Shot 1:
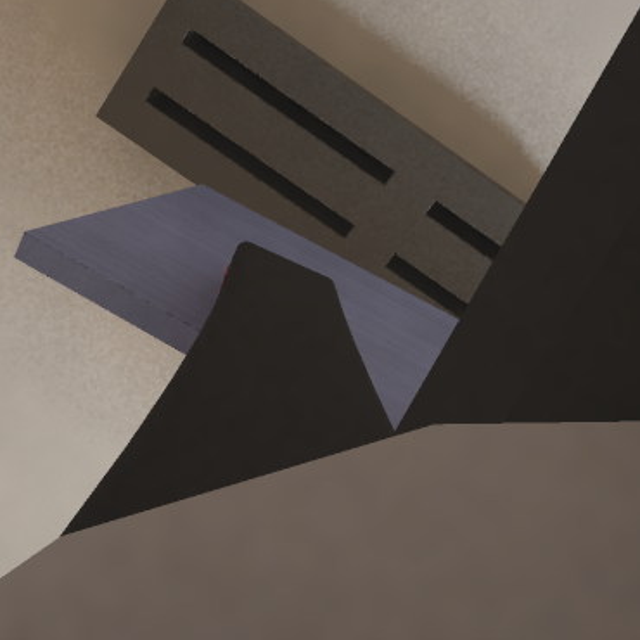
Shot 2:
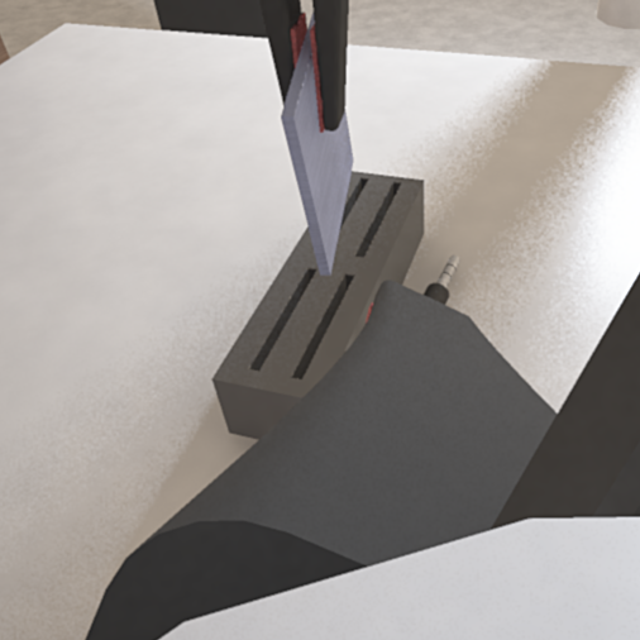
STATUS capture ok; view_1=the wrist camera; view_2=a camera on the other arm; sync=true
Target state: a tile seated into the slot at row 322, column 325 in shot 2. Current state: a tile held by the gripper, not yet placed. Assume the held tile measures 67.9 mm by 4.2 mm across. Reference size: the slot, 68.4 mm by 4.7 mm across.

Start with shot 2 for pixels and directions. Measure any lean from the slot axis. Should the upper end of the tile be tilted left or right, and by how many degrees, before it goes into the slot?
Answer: Right, 4 degrees
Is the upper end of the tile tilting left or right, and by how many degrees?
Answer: Left, 4 degrees
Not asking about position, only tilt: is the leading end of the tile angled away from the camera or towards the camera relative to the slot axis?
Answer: away
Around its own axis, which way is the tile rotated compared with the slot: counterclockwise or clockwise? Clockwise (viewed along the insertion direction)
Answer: counterclockwise
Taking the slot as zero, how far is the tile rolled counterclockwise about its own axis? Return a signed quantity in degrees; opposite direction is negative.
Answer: 10
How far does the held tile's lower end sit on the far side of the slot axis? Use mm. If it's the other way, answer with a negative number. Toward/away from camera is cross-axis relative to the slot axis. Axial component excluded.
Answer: 24
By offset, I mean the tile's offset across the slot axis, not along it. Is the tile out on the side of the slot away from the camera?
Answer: Yes
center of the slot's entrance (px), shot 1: x=250, y=163
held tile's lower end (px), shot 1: x=324, y=258
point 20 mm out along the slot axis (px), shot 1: x=241, y=176
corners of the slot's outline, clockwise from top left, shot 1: x=153, y=86, x=354, y=225, x=344, y=238, x=144, y=100
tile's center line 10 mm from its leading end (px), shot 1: x=316, y=266
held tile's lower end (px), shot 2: x=338, y=214
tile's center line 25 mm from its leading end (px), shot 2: x=329, y=169
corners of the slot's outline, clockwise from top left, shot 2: x=345, y=273, x=354, y=275, x=301, y=379, x=291, y=376
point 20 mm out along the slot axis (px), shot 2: x=320, y=288
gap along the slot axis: 40 mm
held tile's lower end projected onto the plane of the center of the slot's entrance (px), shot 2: x=345, y=284
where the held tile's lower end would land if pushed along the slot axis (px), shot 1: x=326, y=218
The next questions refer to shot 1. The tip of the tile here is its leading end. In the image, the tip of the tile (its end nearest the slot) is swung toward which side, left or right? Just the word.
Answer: right
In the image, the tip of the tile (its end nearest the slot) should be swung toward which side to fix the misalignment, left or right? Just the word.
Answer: left
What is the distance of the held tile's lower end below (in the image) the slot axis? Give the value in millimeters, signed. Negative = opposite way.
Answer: 15
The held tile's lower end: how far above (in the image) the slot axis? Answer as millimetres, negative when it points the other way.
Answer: -15
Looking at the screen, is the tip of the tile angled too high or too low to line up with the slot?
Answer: Too low
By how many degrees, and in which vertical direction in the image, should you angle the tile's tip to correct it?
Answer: 6° up
